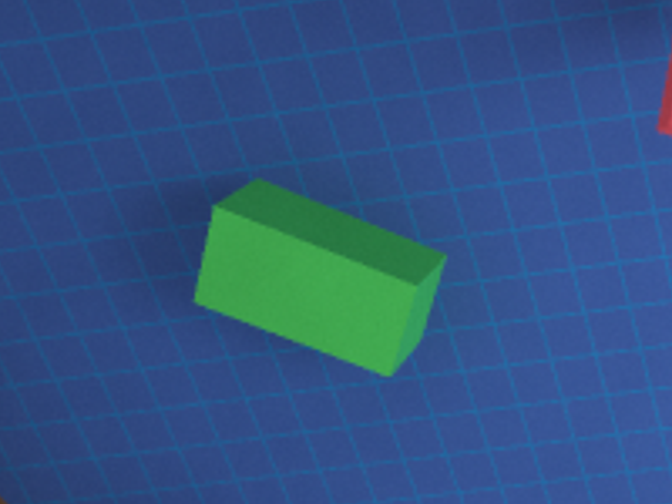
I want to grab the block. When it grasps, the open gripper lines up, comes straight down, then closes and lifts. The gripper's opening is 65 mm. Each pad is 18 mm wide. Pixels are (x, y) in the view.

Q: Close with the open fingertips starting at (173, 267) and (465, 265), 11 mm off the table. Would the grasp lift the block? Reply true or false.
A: true
